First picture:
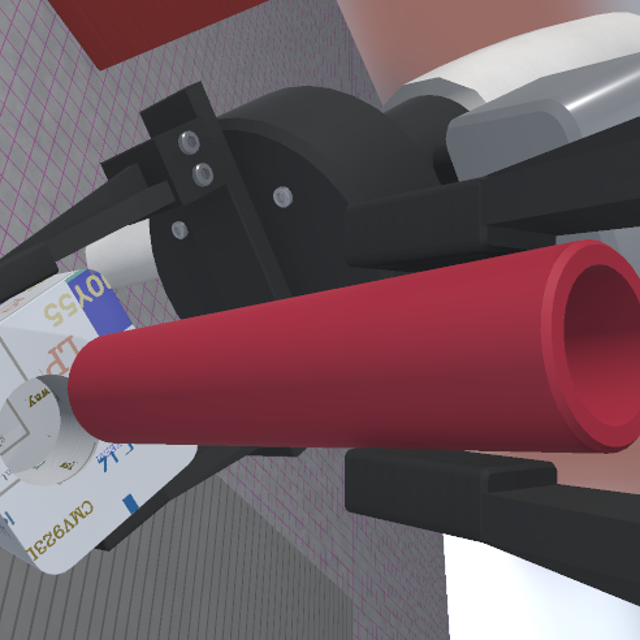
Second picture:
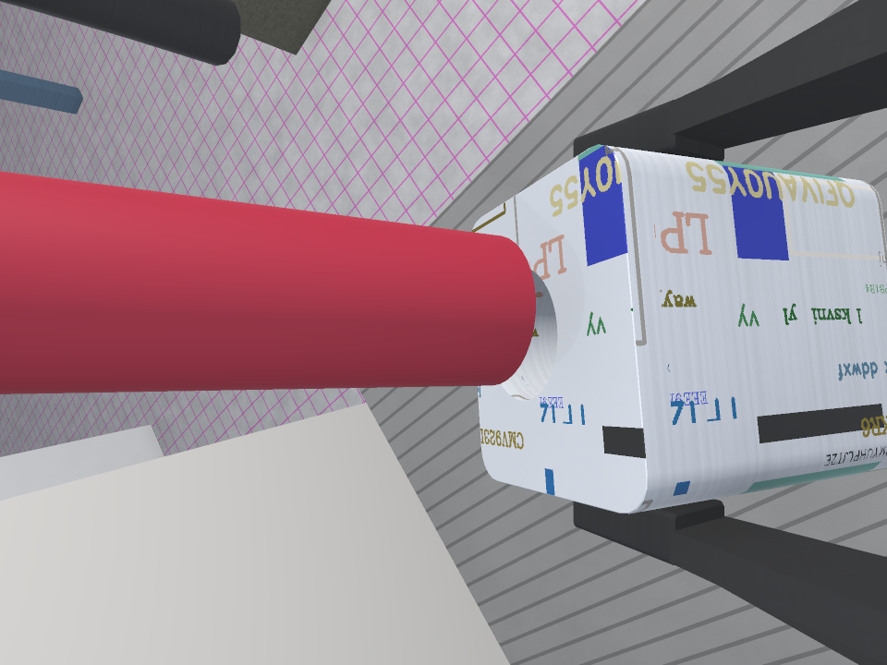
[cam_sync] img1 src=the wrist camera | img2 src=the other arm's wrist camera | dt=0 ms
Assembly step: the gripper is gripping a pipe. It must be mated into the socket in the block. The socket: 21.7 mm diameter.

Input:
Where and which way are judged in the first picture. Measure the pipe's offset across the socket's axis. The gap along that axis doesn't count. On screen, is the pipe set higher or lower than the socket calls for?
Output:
higher
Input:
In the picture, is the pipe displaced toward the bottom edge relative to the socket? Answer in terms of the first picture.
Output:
No
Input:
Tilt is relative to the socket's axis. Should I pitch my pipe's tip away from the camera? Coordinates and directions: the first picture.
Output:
Yes.
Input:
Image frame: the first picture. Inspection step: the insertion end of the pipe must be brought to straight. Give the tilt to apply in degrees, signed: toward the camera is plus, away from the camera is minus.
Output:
-2.6°
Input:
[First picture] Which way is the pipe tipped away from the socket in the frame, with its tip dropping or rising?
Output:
dropping
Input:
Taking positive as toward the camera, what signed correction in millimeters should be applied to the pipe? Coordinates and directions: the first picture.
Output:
+7.1 mm
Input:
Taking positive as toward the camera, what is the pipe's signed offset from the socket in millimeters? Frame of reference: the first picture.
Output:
-7.1 mm
